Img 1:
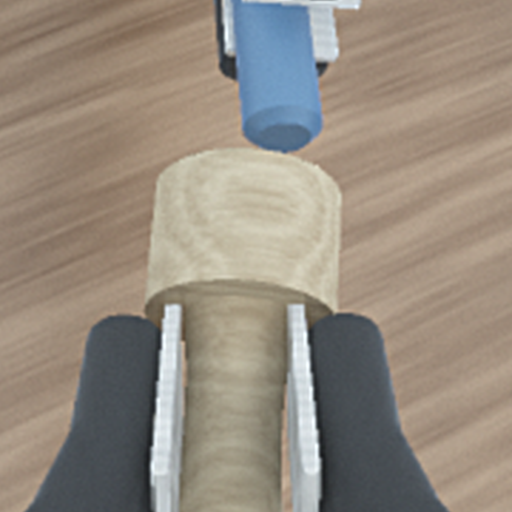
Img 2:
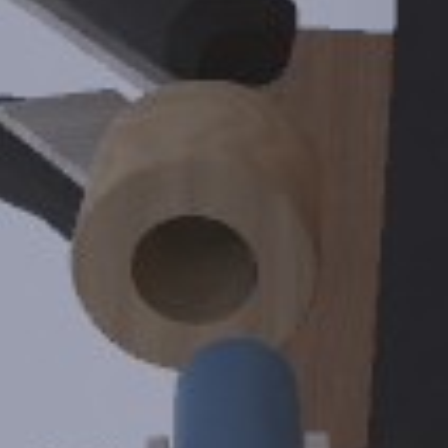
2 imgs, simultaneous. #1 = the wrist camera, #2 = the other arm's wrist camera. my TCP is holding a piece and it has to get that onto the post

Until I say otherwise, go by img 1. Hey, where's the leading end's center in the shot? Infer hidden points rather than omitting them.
(248, 192)
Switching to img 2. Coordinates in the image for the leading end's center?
(194, 270)
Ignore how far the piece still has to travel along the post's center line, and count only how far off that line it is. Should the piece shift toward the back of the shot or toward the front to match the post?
Toward the back
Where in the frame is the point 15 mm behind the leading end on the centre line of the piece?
(209, 176)
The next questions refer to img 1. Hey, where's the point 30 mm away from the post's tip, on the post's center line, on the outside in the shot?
(310, 401)
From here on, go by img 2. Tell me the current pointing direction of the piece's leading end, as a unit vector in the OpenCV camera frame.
[-0.07, 0.64, -0.77]
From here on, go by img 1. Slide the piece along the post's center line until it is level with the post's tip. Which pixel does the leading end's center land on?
(242, 121)
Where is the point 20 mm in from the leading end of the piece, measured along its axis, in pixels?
(236, 380)
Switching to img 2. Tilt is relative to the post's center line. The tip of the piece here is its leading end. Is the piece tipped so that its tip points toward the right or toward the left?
Its tip points toward the left.
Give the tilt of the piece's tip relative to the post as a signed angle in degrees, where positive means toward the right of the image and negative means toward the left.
-4.1°
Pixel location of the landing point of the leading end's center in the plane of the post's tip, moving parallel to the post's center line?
(192, 320)
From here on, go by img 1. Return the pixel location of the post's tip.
(284, 138)
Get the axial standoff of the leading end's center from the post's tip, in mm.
9 mm
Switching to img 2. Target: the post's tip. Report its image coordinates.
(236, 384)
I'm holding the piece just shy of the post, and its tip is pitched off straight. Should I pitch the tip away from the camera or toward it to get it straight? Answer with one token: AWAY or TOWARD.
TOWARD
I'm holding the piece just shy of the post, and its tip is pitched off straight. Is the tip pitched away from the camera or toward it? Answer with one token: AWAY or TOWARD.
AWAY
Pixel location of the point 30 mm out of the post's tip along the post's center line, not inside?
(232, 224)
